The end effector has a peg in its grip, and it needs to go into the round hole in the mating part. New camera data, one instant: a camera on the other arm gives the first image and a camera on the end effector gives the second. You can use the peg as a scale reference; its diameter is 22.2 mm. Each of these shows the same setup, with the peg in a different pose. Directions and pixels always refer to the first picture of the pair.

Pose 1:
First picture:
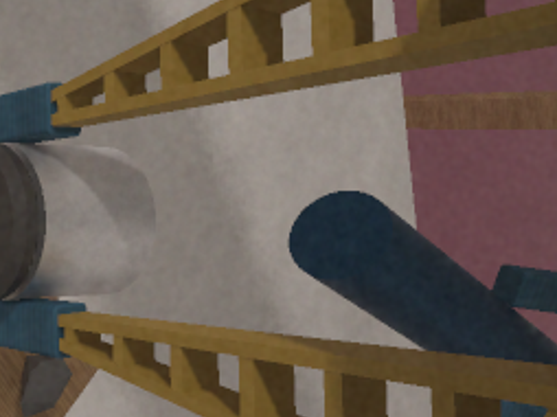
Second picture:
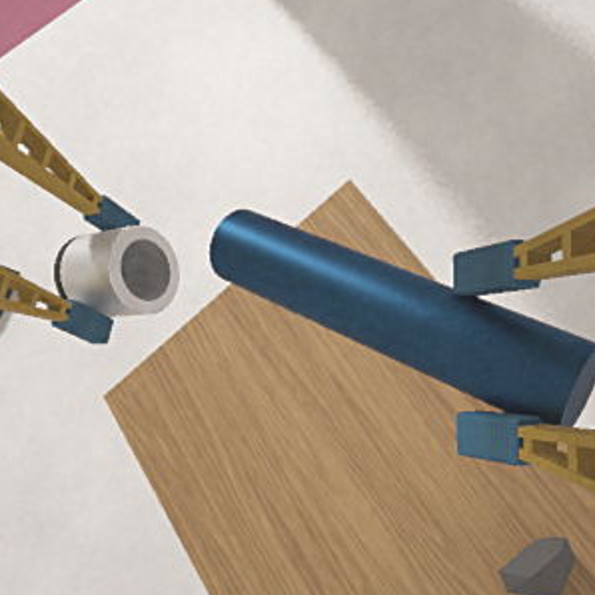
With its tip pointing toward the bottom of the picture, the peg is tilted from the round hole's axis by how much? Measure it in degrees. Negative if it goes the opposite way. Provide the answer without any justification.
-22

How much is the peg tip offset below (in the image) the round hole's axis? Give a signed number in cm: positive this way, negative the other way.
0.36
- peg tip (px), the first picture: (337,234)

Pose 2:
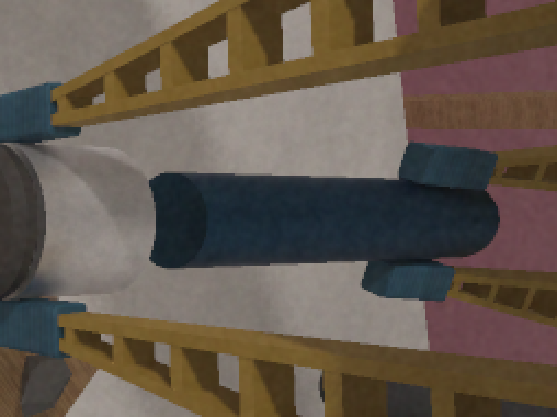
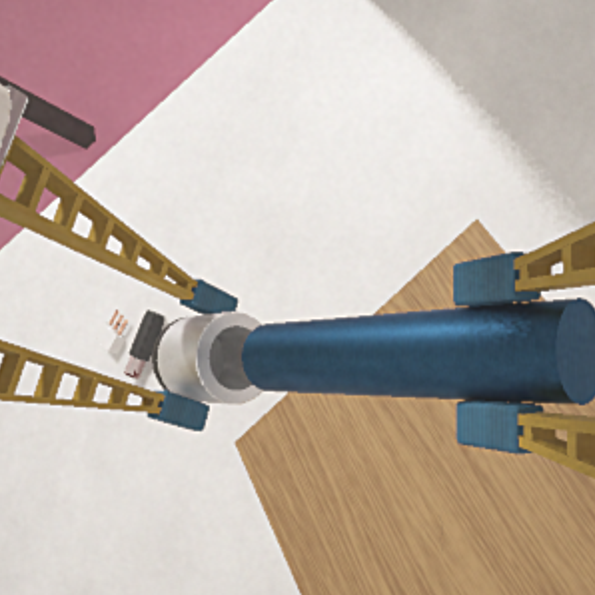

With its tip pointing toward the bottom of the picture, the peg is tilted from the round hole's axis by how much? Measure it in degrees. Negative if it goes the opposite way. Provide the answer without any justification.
0

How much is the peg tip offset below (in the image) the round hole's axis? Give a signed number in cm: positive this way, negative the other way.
0.00
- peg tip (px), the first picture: (168,220)

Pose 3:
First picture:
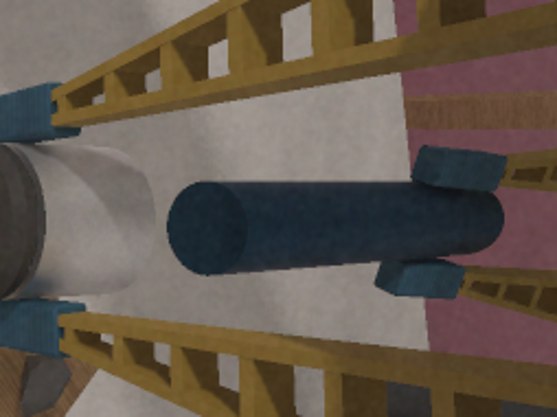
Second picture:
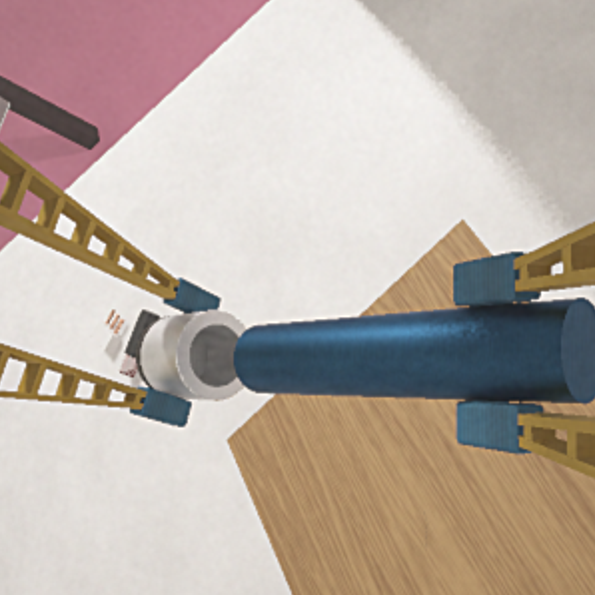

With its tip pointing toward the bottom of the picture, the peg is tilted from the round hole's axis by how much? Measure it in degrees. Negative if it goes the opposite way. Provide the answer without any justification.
1

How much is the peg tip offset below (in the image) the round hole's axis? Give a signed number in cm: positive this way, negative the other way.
0.19
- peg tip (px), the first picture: (204,228)

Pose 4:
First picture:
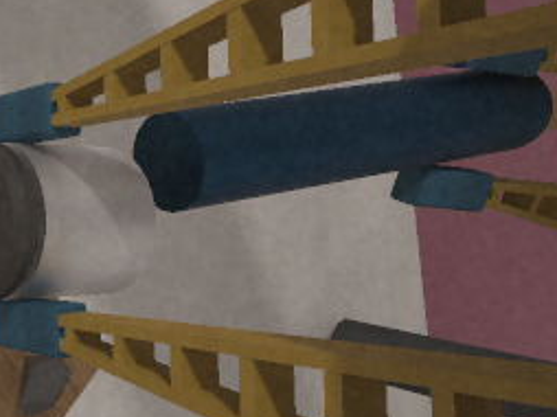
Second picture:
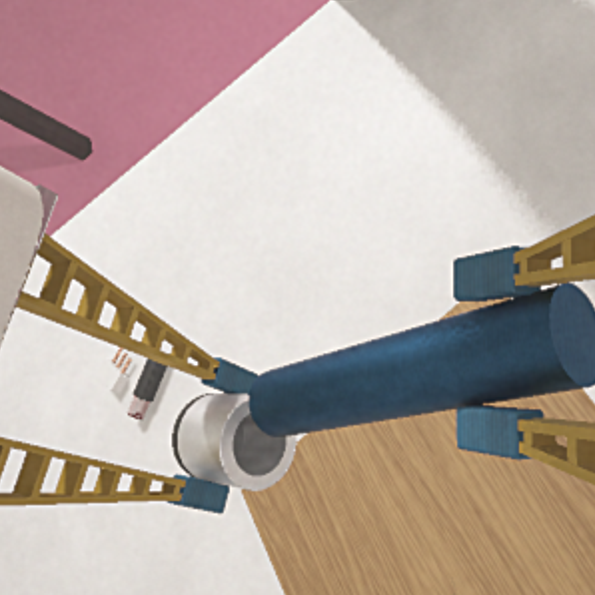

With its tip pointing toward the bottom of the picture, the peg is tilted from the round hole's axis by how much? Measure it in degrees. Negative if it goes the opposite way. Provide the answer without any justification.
9

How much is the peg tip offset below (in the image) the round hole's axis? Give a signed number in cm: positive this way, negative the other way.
-1.30
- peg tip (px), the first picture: (166,162)
